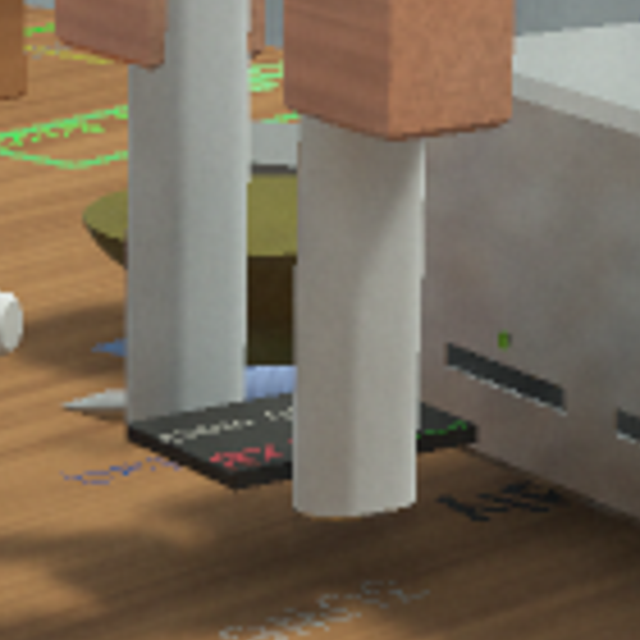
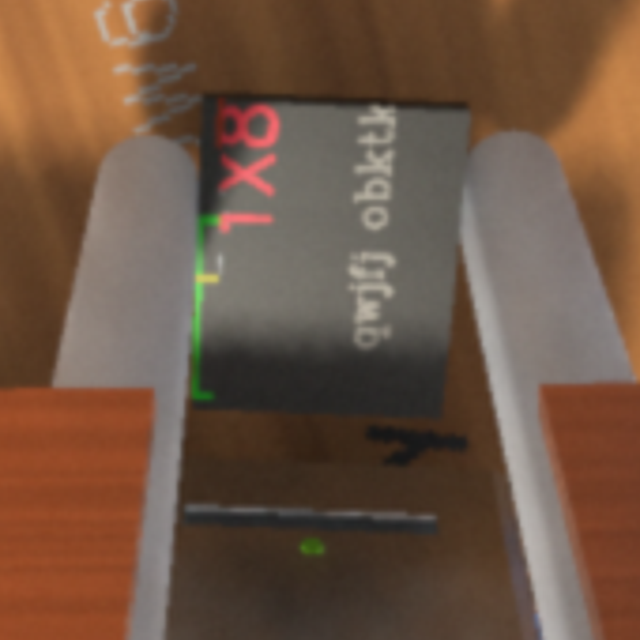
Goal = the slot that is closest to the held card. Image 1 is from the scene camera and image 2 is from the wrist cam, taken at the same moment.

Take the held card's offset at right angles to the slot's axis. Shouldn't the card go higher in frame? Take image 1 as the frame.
Yes

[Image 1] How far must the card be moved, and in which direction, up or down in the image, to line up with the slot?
2.2 mm up

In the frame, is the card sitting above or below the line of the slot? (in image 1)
Below

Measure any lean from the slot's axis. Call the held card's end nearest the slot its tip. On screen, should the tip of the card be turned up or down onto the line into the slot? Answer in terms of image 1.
down

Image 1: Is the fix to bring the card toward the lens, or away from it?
Toward the lens, 0.7 mm.

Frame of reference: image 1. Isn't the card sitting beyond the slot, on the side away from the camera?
Yes
